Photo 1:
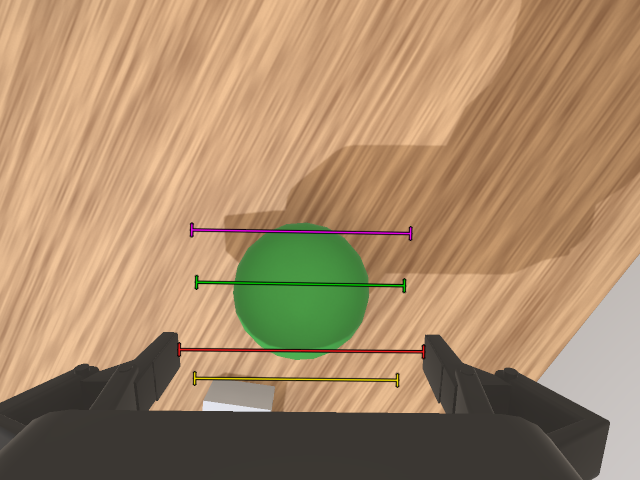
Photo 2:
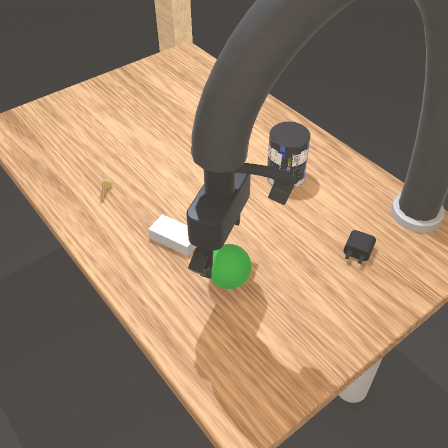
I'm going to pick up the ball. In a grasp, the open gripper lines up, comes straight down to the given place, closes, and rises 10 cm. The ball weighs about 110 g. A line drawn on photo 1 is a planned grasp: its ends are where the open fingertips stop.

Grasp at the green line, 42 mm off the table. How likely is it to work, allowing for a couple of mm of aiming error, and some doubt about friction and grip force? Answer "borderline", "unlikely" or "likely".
likely
